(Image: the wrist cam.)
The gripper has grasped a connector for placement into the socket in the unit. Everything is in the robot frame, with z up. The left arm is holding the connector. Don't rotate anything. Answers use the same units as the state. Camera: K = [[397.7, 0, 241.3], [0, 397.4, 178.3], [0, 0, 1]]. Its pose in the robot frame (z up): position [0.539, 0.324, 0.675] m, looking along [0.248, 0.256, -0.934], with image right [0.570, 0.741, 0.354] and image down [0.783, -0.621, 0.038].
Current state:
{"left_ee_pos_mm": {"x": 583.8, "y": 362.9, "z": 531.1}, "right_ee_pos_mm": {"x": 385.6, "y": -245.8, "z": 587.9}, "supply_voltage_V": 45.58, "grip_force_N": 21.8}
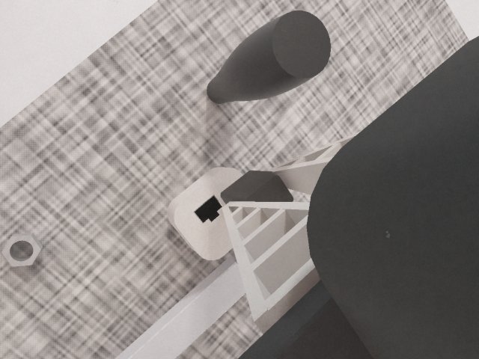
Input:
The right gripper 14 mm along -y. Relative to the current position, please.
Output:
{"x": 0.0, "y": -14.0, "z": 0.0}
